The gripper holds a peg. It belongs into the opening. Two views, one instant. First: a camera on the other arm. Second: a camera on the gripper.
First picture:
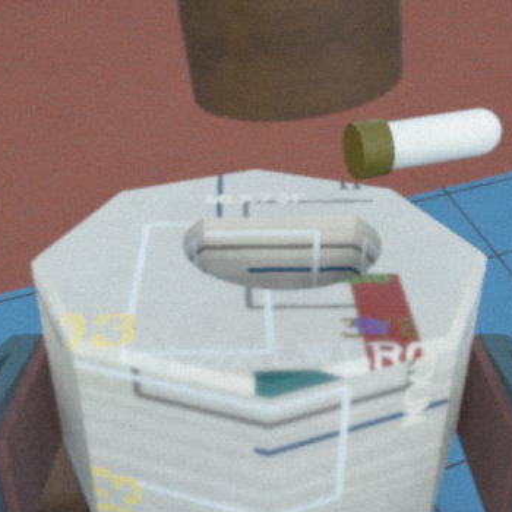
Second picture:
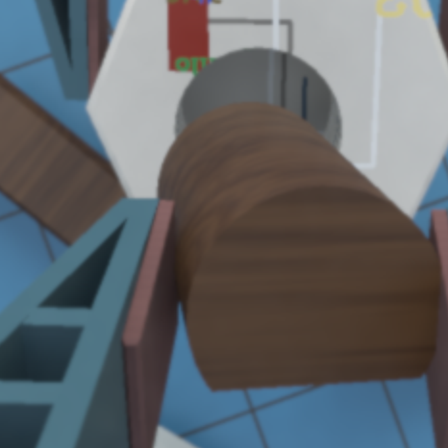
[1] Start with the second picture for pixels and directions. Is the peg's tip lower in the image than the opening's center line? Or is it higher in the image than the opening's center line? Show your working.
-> Tip at [249, 193], opening at [258, 131]
Gap along the axis ≈ 21.8 mm
Pushed straight in, it lands at [248, 157]
Its miss has a component of 25.8 px toward the bottom of the picture
Scale that way ≈ 5.61 px/mm
Offset = 25.8 / 5.61 = 4.6 mm
So: Lower
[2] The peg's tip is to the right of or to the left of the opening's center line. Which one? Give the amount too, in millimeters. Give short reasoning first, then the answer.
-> Tip at [249, 193], opening at [258, 131]
Gap along the axis ≈ 21.8 mm
Pushed straight in, it lands at [248, 157]
Its miss has a component of 11.1 px to the left
Scale that way ≈ 5.76 px/mm
Offset = 11.1 / 5.76 = 1.9 mm
So: 1.9 mm left
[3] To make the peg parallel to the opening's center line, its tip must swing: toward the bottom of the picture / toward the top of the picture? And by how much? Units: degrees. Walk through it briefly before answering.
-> Tip at [249, 193]
50 mm back along its center line: [309, 298]
If it were straight, that would be at [252, 319]
The difference has a component of 17.9 px toward the top of the picture
At about 8.26 px/mm, that's 17.9 / 8.26 = 2.2 mm
Its tail end leans asin(2.2 / 50) = 3° that way, so its tip points toward the bottom of the picture
So: 3° up
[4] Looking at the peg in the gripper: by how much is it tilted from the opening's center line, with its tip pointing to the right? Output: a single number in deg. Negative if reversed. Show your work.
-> Tip at [249, 193]
50 mm back along its center line: [309, 298]
If it were straight, that would be at [252, 319]
The difference has a component of 57.9 px to the right
At about 8.92 px/mm, that's 57.9 / 8.92 = 6.5 mm
Its tail end leans asin(6.5 / 50) = 7° that way, so its tip points to the left
So: -7
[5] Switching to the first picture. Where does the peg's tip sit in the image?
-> [296, 80]
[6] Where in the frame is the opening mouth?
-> [282, 241]
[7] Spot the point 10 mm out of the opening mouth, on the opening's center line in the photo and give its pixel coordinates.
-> [283, 176]
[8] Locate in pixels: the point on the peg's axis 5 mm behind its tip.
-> [292, 42]
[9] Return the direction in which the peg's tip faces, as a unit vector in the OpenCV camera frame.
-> [0.13, 0.78, 0.61]
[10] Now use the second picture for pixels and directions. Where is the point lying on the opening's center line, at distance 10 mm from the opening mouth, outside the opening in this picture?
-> [259, 145]
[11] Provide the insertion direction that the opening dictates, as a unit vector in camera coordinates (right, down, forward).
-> [-0.06, -0.33, 0.94]
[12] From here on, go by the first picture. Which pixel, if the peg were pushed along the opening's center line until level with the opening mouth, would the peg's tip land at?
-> [292, 227]
